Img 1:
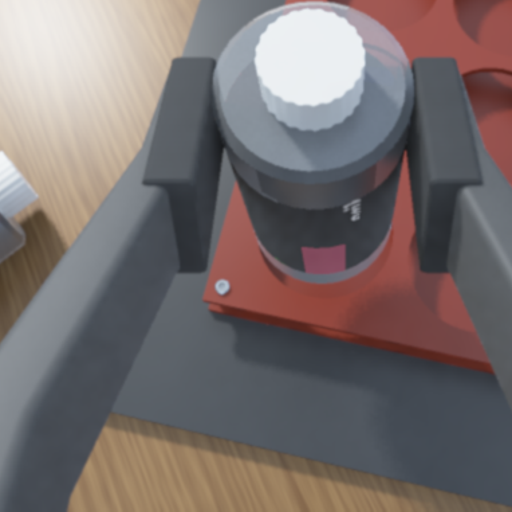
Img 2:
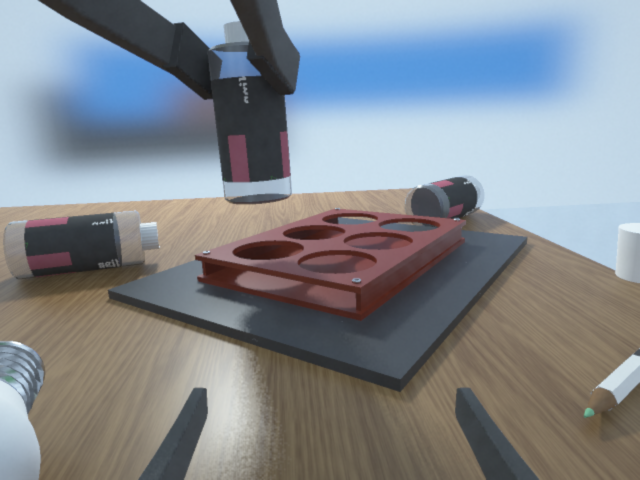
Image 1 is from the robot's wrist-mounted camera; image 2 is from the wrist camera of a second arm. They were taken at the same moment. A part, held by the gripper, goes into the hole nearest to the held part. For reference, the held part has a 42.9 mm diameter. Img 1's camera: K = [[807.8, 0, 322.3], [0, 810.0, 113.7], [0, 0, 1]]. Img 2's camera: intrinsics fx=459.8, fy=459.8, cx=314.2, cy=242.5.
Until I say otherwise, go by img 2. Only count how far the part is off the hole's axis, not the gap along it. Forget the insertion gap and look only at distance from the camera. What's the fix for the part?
Move it away from the camera.

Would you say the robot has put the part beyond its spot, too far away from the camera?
No

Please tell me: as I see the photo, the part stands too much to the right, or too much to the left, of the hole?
Too much to the left

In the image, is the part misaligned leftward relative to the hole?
Yes

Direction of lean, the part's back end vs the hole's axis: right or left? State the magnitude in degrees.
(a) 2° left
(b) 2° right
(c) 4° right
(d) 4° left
a

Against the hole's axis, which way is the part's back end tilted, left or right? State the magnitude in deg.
2° left
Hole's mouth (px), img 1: [325, 230]
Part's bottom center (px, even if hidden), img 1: [322, 216]
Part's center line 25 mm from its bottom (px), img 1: [320, 188]
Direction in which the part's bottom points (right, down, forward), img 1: [0.02, 0.42, 0.91]
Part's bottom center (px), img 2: [258, 198]
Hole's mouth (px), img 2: [268, 249]
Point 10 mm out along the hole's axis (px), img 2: [267, 234]
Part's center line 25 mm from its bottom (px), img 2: [255, 159]
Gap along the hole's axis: 35.3 mm
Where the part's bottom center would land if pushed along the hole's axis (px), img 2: [262, 252]
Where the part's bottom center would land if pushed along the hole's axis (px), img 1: [322, 248]

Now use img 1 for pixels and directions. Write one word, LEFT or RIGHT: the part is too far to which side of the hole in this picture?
LEFT

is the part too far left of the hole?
yes
